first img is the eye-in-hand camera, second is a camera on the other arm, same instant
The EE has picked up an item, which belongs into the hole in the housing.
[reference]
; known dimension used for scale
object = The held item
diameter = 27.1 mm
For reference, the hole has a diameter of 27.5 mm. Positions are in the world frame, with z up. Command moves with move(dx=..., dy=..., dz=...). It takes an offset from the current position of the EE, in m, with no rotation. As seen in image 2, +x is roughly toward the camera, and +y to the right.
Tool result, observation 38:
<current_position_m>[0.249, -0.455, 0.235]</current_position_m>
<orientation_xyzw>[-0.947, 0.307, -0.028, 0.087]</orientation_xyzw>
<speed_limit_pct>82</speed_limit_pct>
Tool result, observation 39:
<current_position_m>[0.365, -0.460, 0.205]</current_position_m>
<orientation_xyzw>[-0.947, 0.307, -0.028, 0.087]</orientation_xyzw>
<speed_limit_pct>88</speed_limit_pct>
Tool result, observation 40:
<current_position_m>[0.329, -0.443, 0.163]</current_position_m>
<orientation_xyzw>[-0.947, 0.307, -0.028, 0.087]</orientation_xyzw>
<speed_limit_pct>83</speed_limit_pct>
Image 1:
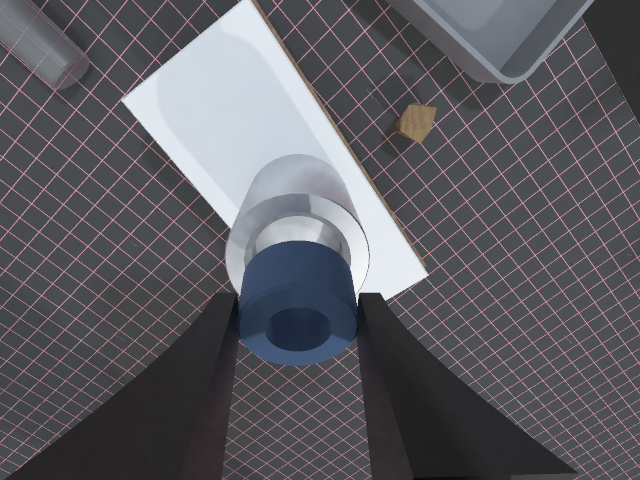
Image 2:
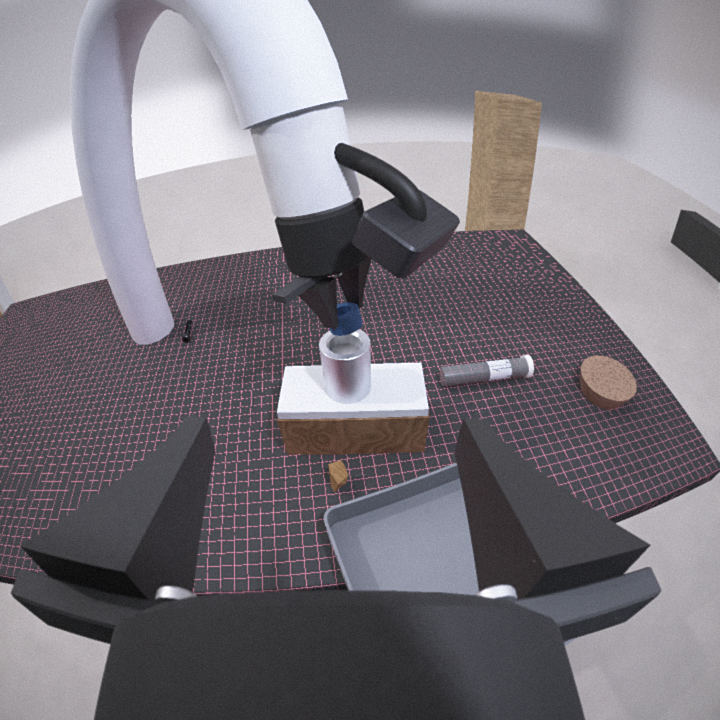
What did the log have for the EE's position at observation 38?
[0.249, -0.455, 0.235]
